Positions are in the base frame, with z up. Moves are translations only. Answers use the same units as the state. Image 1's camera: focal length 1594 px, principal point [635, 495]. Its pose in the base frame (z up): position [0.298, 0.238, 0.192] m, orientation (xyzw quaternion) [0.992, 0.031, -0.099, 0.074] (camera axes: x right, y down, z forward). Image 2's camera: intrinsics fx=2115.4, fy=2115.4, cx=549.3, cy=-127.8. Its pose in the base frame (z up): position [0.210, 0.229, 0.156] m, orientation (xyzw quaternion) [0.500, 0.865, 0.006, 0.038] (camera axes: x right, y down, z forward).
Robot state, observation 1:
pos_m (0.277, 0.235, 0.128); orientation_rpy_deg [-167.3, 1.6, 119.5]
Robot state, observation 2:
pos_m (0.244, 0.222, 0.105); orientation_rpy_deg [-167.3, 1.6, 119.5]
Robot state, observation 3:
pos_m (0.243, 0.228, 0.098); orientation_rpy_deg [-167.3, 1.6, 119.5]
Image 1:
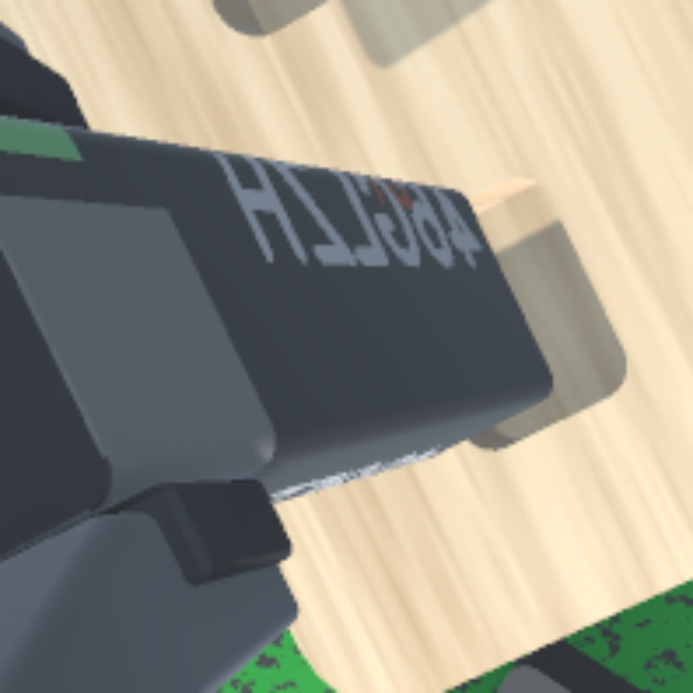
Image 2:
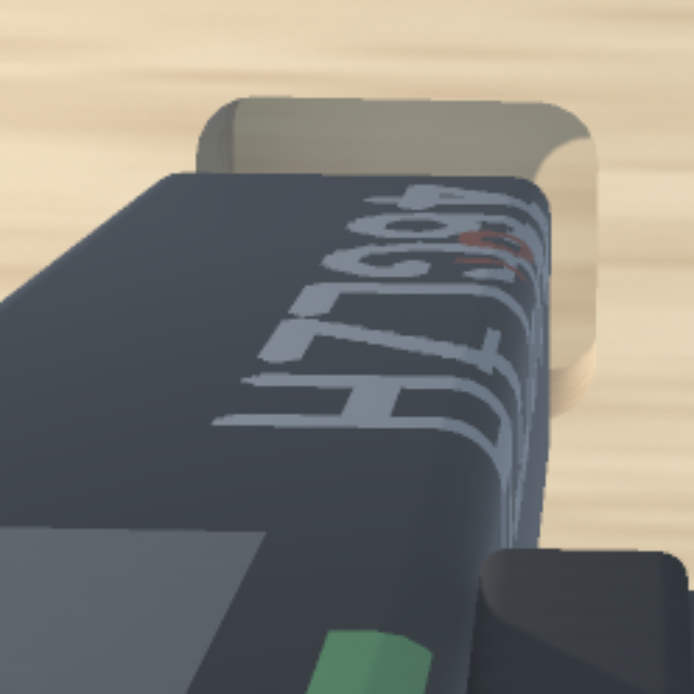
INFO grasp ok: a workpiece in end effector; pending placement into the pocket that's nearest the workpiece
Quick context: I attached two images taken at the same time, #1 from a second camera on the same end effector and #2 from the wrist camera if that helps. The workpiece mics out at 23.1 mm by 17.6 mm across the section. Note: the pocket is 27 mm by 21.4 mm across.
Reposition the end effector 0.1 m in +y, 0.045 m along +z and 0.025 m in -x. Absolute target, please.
(0.218, 0.328, 0.143)
